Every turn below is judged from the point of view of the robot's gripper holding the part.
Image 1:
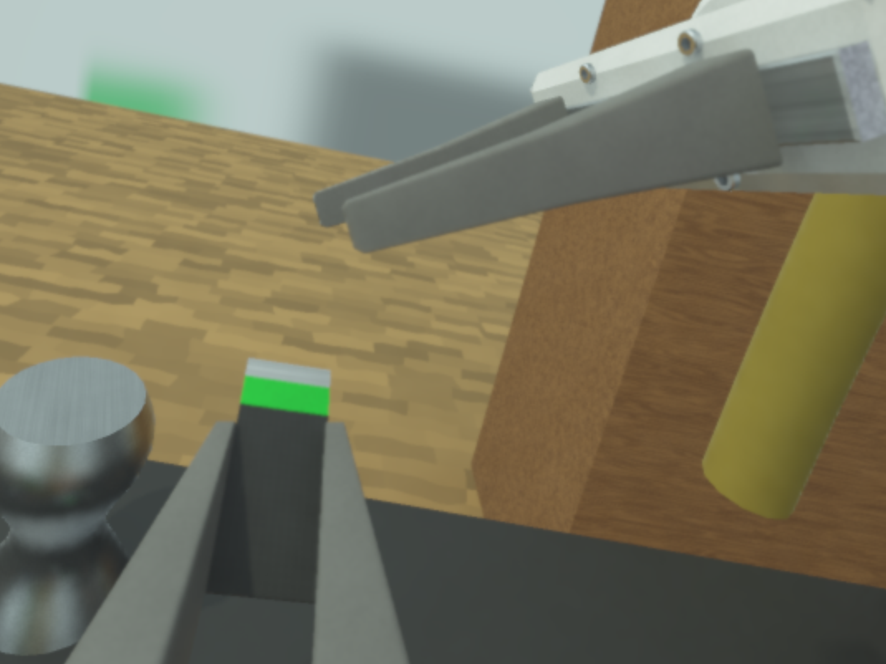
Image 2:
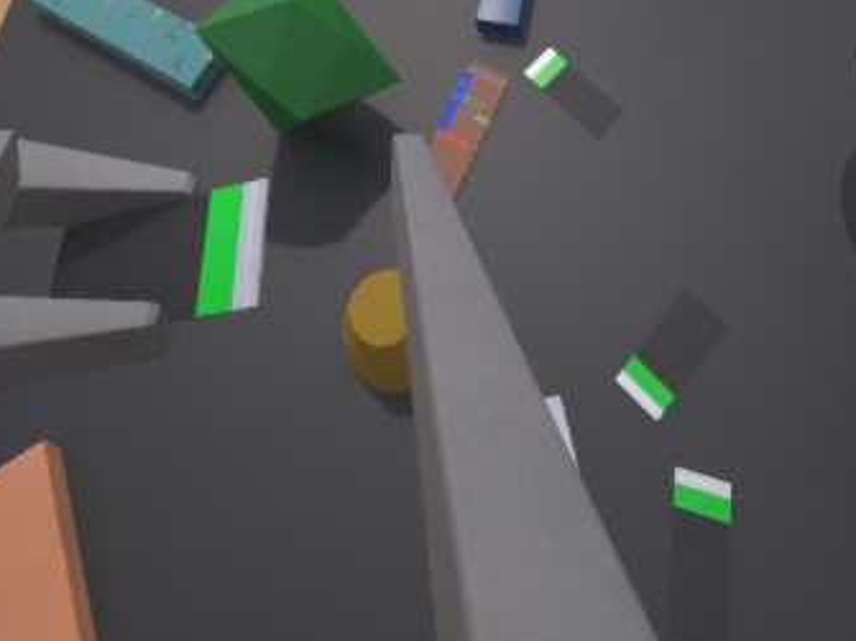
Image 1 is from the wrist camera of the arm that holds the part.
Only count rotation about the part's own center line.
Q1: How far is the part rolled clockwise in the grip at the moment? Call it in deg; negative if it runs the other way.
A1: 11.7
